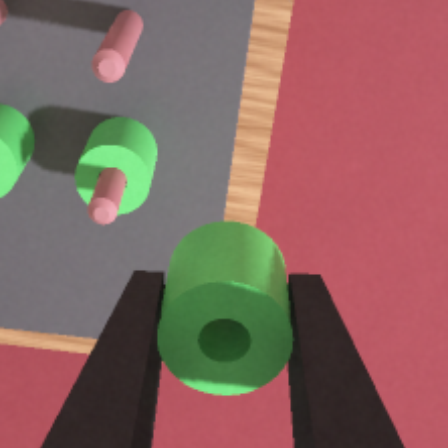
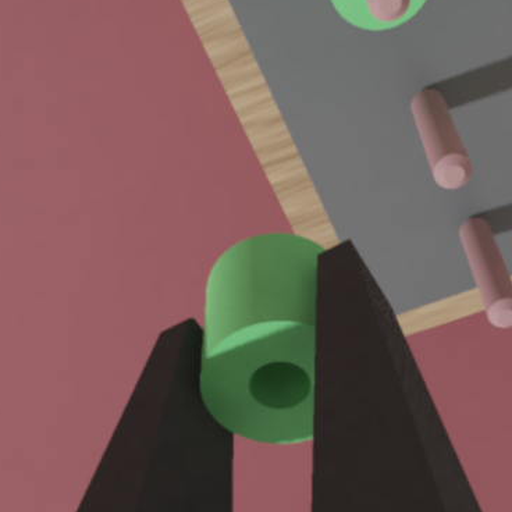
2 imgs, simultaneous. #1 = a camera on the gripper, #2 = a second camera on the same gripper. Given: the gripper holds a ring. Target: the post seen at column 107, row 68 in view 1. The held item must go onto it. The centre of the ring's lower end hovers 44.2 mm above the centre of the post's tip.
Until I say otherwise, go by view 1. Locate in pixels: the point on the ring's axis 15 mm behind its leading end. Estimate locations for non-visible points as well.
(224, 326)

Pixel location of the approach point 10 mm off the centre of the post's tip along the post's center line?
(99, 84)

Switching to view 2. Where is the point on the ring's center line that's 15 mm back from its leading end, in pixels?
(279, 365)

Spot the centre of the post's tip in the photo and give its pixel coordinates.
(454, 175)

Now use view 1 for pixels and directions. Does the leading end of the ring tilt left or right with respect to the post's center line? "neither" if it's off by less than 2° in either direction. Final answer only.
neither

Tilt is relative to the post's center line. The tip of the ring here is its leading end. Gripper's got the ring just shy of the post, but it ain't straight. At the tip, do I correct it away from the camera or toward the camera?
Toward

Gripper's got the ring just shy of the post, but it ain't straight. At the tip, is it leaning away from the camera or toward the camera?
Away

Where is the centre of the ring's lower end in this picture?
(226, 273)

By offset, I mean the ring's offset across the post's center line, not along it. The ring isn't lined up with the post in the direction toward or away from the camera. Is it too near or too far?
Too far

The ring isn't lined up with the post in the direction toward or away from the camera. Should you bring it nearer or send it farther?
Nearer

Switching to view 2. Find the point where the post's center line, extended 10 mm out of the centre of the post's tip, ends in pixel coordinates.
(464, 201)

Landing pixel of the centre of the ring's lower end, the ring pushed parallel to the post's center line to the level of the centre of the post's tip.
(278, 154)

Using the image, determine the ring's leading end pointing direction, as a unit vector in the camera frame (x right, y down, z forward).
[0.05, -0.58, 0.82]

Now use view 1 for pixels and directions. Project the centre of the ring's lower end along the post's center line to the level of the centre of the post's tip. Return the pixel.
(229, 158)

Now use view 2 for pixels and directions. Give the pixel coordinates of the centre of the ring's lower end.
(276, 291)
